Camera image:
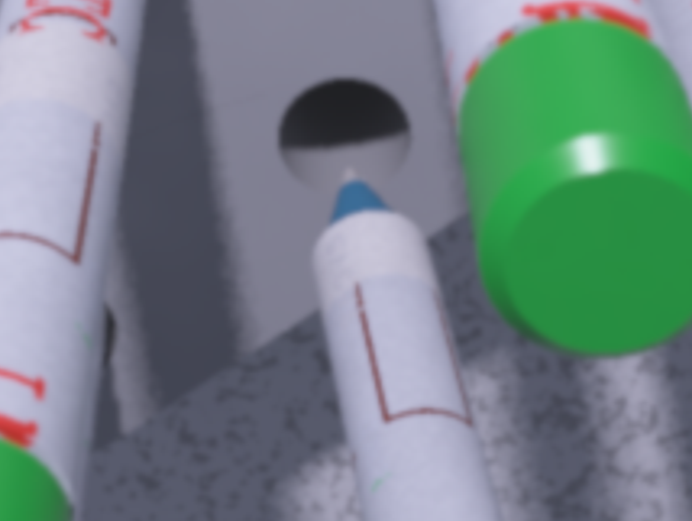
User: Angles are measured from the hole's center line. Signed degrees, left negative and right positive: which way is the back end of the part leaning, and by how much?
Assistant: +6°
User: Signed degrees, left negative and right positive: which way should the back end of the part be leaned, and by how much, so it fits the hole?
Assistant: -6°
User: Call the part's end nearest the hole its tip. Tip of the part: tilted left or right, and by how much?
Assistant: Left by 6°
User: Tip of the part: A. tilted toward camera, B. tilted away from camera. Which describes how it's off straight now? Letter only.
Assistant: A
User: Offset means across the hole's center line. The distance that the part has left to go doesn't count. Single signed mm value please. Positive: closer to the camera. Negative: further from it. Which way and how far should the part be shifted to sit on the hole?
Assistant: 2.8
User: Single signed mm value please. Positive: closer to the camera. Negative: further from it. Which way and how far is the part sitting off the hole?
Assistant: -2.8
